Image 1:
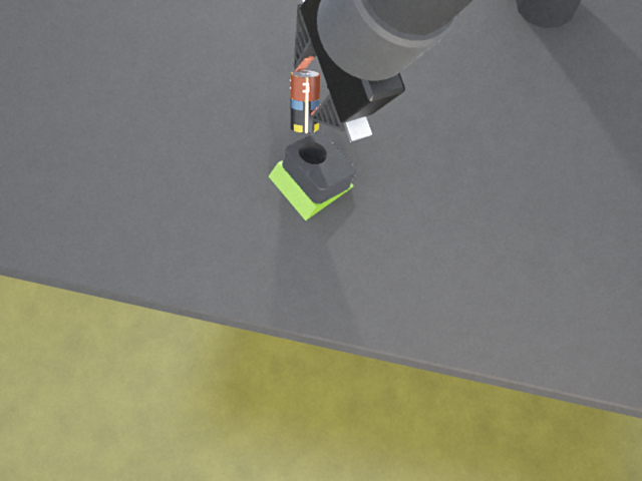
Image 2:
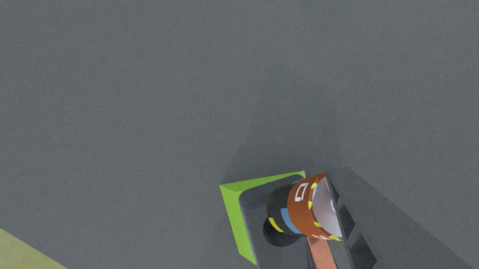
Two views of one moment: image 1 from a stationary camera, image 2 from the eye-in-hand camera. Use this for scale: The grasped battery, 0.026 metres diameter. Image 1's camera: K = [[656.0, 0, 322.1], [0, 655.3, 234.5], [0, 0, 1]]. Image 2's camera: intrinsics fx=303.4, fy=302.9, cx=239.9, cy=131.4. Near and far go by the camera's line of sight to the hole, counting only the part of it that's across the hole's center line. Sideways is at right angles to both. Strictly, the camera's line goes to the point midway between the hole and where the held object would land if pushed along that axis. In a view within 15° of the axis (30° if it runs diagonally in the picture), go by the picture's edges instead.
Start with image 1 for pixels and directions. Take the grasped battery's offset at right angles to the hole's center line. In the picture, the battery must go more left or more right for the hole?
More right
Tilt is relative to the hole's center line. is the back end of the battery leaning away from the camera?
yes
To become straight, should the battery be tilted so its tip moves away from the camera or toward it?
It should be tilted so its tip moves away from the camera.
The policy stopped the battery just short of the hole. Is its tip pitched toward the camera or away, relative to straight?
Its tip is pitched toward the camera.
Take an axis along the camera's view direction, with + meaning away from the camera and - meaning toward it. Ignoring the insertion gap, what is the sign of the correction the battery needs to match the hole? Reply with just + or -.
-
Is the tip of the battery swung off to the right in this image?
Yes.
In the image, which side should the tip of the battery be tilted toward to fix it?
Left
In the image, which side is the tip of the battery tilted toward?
Right
